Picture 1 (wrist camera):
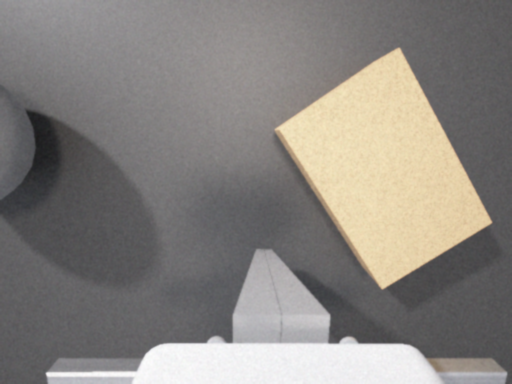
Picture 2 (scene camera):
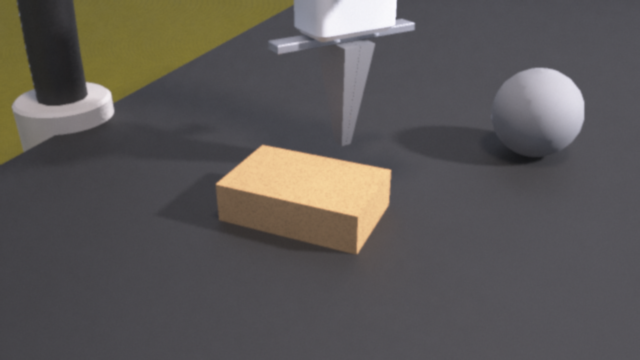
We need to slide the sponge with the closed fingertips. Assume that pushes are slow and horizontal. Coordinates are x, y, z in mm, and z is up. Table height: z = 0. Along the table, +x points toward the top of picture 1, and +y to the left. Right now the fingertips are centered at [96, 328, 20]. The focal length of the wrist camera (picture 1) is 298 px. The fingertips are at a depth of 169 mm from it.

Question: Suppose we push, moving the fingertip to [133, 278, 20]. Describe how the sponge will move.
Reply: It slides along with almost no turn.
